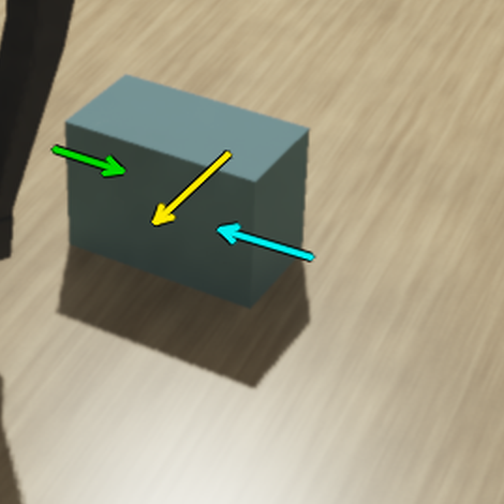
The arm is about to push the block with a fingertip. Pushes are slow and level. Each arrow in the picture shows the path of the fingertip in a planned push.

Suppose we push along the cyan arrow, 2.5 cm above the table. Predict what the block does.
It slides, and turns clockwise by about 20° (seen from above).
